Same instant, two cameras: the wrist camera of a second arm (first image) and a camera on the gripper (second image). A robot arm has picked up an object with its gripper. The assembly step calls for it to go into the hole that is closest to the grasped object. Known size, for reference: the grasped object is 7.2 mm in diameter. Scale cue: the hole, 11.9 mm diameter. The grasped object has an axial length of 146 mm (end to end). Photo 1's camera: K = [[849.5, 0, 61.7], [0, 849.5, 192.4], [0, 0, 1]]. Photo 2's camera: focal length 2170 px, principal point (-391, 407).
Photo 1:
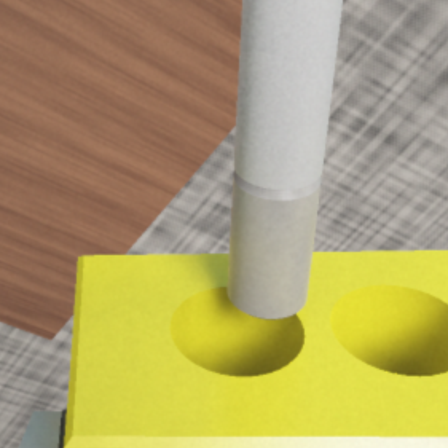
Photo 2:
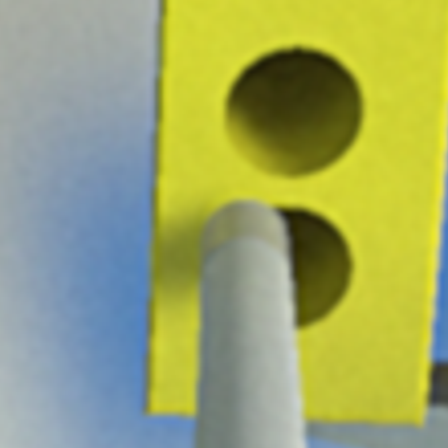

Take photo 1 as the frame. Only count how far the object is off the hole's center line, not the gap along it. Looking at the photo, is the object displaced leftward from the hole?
No
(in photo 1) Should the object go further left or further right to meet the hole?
left
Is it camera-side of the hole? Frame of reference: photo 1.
No.
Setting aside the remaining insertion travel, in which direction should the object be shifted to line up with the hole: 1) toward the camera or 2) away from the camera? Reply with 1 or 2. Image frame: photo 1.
1
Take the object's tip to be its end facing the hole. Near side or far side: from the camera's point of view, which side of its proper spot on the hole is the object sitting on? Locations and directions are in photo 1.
Far side
